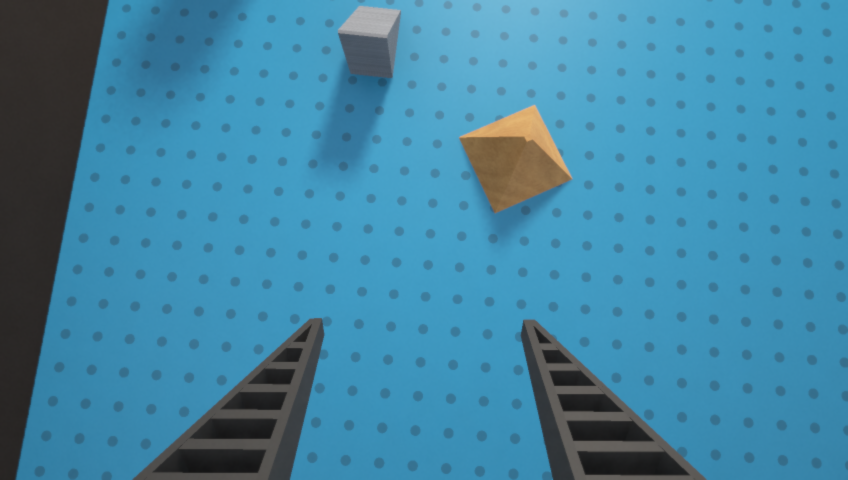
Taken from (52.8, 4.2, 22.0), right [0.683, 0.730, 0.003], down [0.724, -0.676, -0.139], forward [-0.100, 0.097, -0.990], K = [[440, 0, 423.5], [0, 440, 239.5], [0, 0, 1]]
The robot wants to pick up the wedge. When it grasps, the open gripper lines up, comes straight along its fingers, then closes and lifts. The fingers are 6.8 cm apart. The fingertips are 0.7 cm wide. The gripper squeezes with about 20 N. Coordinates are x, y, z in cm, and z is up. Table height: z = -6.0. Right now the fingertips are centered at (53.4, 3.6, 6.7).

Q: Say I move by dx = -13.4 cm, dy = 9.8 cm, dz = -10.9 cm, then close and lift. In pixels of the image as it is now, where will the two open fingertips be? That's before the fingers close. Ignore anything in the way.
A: (339, 54) and (445, 55)

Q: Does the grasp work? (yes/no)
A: yes

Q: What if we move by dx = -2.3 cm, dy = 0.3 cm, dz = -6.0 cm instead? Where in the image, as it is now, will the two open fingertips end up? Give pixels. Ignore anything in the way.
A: (324, 279) and (465, 280)

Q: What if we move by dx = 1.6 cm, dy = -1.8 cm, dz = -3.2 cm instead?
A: (334, 381) and (501, 382)
